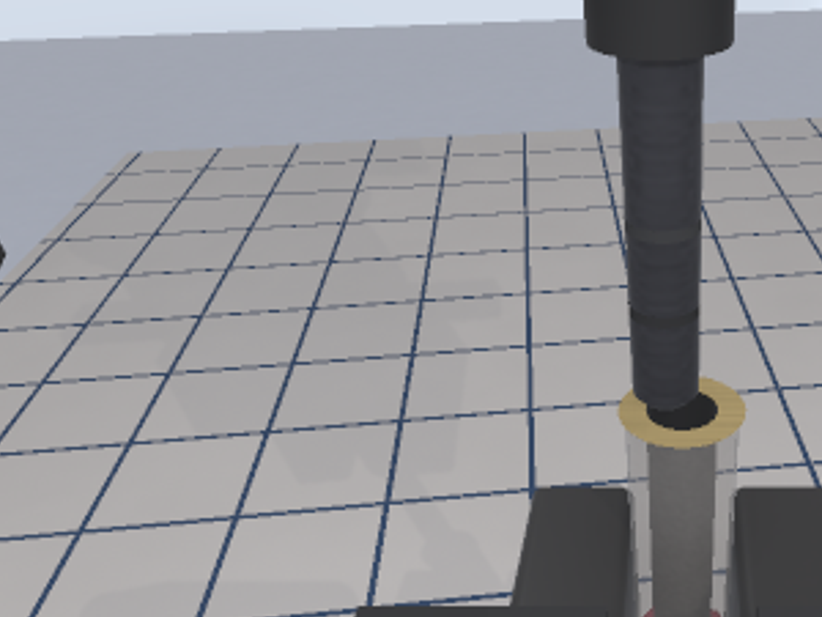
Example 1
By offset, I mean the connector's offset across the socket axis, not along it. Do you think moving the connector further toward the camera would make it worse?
No
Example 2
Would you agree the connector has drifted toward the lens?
No
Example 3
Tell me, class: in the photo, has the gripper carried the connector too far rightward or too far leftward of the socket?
It has carried it too far leftward.
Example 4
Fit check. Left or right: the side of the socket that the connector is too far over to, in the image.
Left
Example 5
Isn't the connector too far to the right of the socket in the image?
No
